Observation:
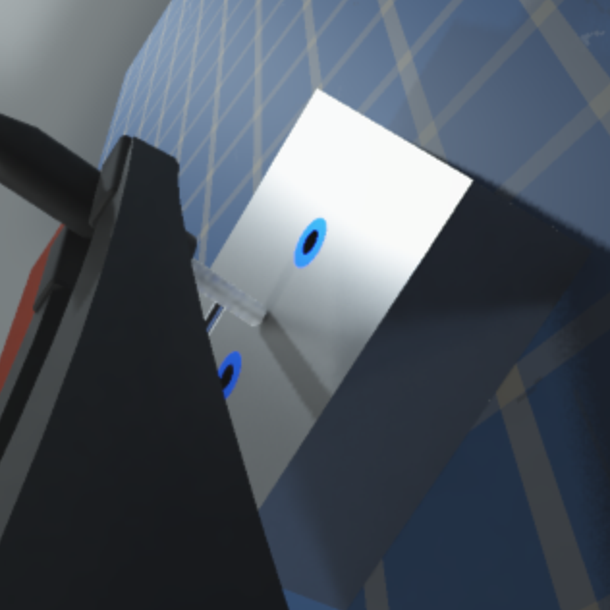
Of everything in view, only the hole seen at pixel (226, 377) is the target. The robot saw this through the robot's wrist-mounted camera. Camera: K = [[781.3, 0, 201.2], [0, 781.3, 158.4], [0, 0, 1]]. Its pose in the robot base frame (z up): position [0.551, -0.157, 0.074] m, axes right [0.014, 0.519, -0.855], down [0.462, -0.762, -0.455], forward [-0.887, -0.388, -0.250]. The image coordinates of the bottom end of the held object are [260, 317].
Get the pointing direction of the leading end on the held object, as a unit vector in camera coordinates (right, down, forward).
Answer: [0.77, 0.56, 0.31]
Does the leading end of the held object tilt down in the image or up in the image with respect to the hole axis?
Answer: down
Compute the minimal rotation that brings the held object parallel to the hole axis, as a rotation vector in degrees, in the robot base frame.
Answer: [9, 0, 0]
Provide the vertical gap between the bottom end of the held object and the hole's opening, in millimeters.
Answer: 0 mm
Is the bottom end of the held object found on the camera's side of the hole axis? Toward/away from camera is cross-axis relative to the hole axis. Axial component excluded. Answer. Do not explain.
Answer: yes
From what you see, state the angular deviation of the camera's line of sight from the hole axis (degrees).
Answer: 67 deg
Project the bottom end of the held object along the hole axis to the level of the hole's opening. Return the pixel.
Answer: [262, 318]
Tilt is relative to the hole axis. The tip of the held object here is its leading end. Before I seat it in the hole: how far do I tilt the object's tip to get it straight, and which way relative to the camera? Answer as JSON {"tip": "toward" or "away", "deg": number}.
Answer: {"tip": "toward", "deg": 5}
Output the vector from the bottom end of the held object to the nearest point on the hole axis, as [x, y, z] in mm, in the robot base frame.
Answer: [3.3, -11.5, 0.0]
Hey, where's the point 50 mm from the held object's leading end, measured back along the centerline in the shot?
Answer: [9, 149]
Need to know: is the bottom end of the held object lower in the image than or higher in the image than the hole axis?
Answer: higher
